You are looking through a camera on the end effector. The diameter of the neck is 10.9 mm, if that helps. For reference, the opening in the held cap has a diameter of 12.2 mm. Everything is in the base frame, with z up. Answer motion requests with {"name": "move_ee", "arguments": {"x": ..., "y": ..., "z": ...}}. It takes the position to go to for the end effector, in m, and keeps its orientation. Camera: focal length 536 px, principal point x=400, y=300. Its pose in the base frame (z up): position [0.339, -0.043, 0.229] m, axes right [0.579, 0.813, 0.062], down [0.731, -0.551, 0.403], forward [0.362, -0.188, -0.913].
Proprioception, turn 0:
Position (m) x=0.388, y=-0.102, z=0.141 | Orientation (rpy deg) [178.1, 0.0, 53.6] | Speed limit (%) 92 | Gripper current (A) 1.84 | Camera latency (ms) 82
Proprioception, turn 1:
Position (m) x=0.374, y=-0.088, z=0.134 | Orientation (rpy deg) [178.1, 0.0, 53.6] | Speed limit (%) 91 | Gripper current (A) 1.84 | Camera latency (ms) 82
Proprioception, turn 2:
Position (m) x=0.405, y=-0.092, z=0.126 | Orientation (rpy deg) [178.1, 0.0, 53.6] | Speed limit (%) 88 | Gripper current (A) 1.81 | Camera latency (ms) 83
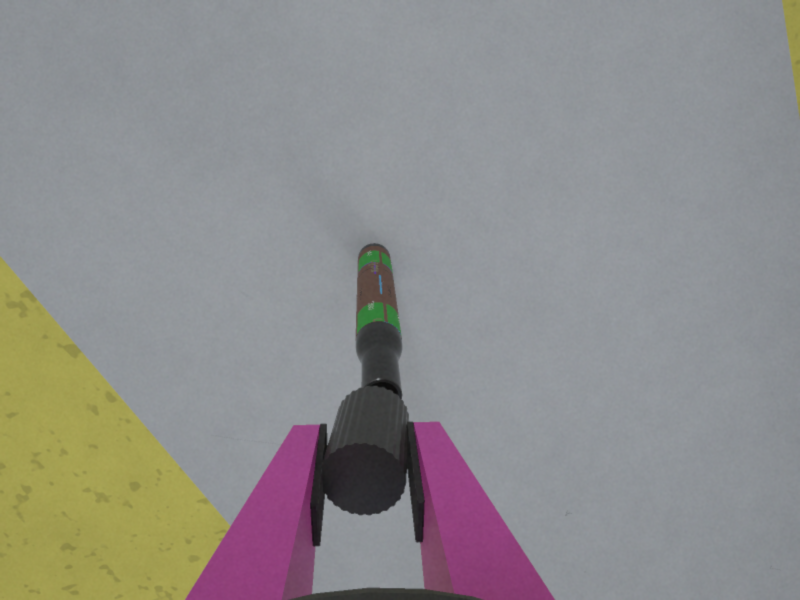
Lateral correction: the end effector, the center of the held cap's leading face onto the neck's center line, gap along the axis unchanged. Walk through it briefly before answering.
Now at x=0.405, y=-0.092, z=0.126
Move by x=0.001, y=0.002, z=0.000
x: 0.405 + 0.001 = 0.406
y: -0.092 + 0.002 = -0.090
z: 0.126 + 0.000 = 0.126
=> {"name": "move_ee", "arguments": {"x": 0.406, "y": -0.090, "z": 0.126}}
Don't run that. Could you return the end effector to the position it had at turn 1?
{"name": "move_ee", "arguments": {"x": 0.374, "y": -0.088, "z": 0.134}}
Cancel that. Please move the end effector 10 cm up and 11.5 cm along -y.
{"name": "move_ee", "arguments": {"x": 0.405, "y": -0.207, "z": 0.226}}
